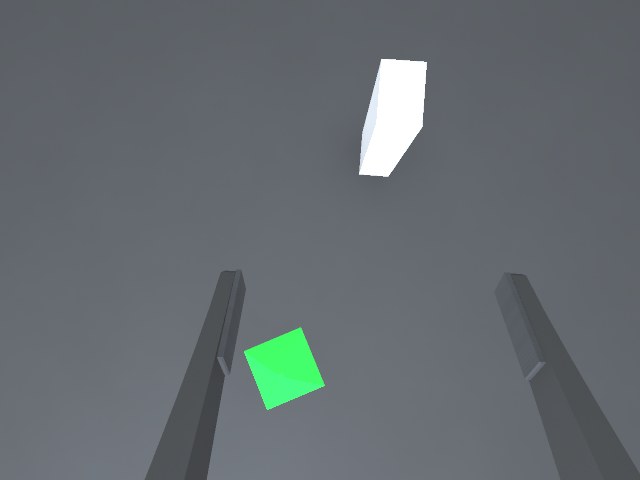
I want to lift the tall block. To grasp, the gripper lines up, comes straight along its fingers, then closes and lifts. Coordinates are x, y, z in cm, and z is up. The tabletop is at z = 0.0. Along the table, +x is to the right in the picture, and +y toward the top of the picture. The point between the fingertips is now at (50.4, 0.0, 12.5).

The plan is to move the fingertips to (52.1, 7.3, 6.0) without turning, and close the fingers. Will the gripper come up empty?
No.

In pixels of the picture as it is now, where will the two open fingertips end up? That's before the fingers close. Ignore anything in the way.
(300, 145) and (474, 146)

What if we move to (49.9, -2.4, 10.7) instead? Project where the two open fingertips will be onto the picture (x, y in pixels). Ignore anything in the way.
(240, 332) and (469, 336)

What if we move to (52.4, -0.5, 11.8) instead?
(297, 288) and (543, 291)

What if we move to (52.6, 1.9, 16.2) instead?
(291, 218) and (630, 221)

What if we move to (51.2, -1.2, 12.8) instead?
(264, 309) and (526, 313)

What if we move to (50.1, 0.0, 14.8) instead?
(219, 281) and (521, 284)

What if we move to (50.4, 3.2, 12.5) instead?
(245, 196) and (496, 197)
